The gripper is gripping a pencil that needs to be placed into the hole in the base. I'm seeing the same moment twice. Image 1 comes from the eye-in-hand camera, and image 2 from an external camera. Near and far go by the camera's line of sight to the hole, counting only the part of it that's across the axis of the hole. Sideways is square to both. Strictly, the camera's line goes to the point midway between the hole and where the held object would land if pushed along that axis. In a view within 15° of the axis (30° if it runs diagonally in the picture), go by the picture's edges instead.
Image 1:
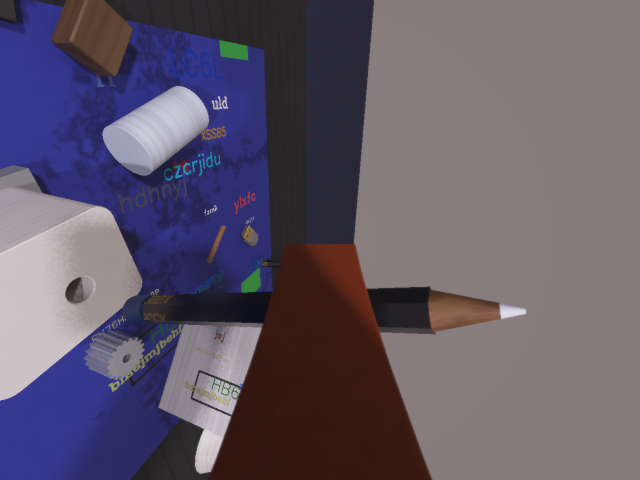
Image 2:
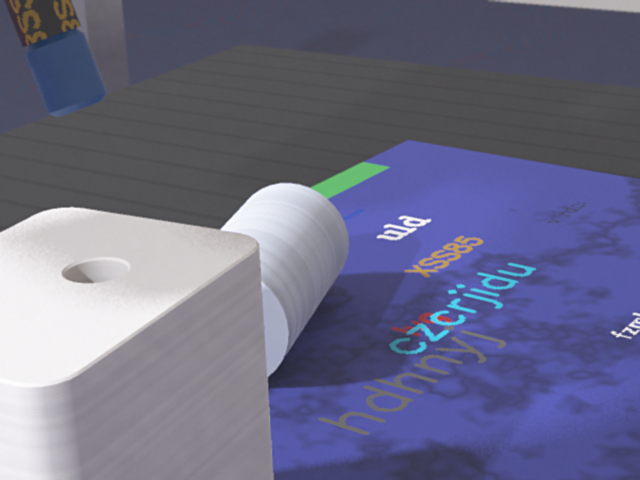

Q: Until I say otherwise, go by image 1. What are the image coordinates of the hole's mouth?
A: (81, 290)
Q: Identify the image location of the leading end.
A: (134, 309)
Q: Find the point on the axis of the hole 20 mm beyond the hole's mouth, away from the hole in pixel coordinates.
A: (120, 304)
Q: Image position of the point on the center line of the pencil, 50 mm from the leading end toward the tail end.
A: (243, 309)
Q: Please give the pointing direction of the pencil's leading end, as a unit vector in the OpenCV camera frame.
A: [-0.87, 0.10, 0.48]
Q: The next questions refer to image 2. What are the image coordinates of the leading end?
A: (80, 108)
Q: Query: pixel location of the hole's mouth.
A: (96, 269)
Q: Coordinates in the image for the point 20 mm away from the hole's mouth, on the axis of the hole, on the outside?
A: (82, 149)
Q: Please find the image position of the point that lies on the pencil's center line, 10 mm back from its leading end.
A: (55, 45)
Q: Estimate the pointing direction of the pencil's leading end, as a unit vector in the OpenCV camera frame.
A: [0.34, 0.92, 0.18]
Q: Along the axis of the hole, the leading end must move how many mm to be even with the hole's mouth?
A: 26 mm
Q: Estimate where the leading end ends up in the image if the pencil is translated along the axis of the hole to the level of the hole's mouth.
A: (97, 269)
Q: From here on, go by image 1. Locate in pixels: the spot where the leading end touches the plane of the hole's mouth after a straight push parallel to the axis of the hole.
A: (81, 290)
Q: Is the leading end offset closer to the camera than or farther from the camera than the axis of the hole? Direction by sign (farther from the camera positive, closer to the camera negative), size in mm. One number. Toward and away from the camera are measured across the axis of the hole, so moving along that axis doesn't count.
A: 0
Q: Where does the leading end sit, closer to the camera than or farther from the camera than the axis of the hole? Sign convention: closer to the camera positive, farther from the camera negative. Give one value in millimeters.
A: 0
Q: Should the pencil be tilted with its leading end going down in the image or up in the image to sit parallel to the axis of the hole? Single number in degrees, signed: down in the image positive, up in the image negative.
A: -10.3
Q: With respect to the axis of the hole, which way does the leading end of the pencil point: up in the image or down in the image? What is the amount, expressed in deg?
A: Down, 10.3 degrees
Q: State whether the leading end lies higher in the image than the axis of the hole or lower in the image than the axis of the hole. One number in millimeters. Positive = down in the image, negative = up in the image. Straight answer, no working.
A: 0
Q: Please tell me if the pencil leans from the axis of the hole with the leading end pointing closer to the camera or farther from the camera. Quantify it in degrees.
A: Farther, 17.4 degrees
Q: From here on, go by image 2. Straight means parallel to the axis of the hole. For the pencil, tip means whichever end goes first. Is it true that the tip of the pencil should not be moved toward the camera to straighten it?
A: Yes
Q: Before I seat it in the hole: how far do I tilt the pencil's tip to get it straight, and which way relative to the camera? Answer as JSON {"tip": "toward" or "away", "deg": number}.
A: {"tip": "away", "deg": 13.3}
